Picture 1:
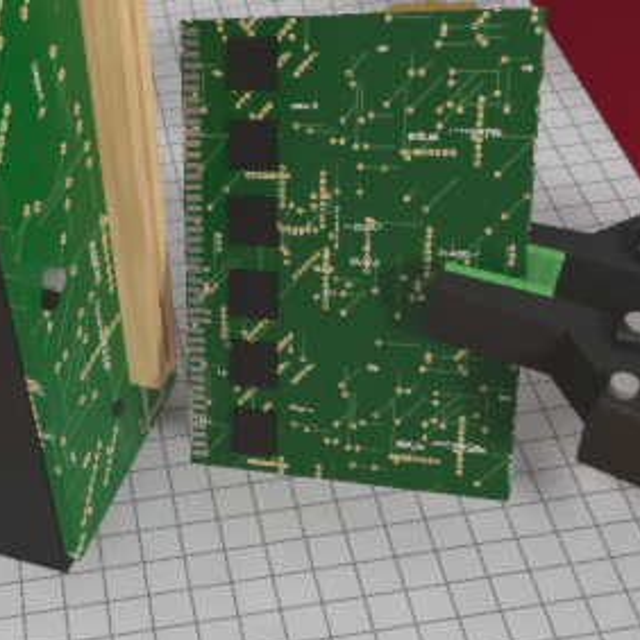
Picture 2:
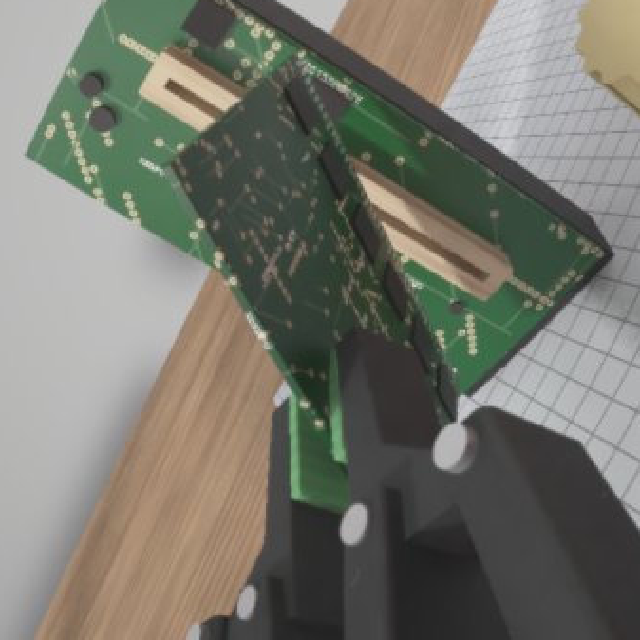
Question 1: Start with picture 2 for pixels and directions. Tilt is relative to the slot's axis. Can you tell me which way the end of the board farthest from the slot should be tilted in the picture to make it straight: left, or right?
Right
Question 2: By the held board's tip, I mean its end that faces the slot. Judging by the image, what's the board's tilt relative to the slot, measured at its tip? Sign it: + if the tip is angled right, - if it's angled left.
9°
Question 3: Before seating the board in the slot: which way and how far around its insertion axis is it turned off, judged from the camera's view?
clockwise 29°
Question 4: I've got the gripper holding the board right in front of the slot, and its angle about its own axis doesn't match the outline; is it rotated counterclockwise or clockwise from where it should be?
It's rotated 29° clockwise from where it should be.
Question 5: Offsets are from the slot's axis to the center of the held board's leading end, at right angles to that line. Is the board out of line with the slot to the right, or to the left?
right
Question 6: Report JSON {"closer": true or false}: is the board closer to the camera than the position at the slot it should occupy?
{"closer": false}
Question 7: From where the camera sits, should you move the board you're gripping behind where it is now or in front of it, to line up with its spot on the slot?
In front
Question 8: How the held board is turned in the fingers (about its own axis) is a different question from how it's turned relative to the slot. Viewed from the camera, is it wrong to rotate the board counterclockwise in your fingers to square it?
No
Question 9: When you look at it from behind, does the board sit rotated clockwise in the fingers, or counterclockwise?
clockwise
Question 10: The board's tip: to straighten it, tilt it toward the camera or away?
Toward, by 6°.
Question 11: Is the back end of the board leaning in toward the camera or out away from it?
toward
